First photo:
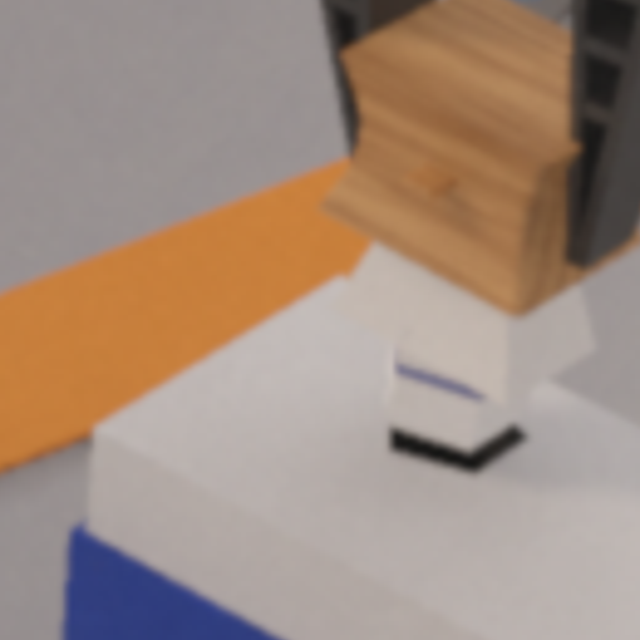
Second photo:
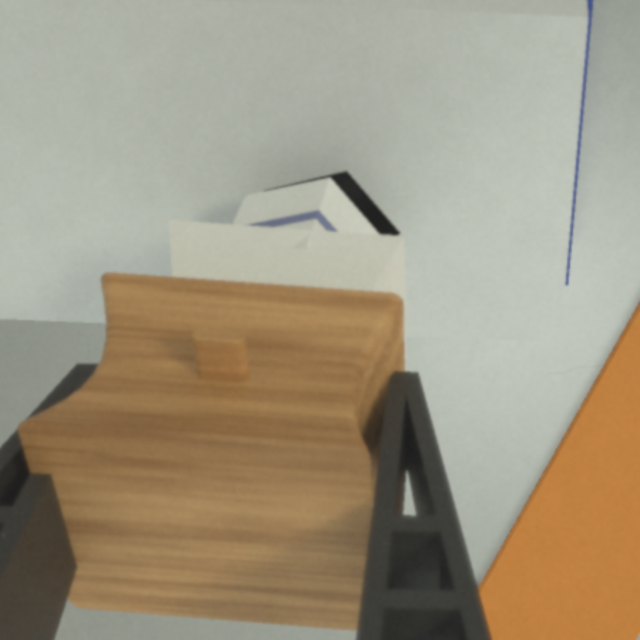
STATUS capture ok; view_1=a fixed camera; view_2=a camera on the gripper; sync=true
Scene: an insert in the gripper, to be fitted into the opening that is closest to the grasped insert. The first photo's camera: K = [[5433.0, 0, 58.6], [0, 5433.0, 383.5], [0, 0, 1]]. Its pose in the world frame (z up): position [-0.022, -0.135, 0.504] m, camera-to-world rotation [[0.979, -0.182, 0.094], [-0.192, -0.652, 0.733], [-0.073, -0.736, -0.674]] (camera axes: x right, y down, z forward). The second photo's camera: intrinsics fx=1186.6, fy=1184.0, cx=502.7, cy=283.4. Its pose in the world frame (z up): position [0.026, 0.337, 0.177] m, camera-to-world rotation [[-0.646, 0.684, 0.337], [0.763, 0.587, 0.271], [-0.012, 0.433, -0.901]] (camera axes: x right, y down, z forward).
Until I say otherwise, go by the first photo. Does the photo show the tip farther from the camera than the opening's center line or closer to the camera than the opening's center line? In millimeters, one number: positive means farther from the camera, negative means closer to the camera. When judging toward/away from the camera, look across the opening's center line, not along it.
-3.2
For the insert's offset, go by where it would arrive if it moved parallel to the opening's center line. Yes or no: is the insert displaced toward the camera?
Yes
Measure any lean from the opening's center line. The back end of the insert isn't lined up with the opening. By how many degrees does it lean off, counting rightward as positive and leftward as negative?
+3°
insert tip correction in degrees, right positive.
3
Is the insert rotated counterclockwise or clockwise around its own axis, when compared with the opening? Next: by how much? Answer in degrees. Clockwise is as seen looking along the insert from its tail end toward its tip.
0 degrees
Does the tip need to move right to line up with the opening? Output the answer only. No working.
Yes
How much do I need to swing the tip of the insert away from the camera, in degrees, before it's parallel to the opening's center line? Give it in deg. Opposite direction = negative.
-1
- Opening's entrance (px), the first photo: (452,430)
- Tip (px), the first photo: (448,407)
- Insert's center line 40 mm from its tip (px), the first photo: (495,141)
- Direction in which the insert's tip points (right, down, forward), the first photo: [-0.10, 0.81, 0.57]
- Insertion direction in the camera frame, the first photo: [-0.05, 0.83, 0.56]
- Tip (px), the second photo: (311,233)
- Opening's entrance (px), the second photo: (326,229)
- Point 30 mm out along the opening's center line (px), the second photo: (290,376)
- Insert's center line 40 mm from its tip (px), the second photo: (234,457)
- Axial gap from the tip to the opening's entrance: 5.6 mm
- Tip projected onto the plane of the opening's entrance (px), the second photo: (317,210)
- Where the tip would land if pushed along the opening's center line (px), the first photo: (444,443)
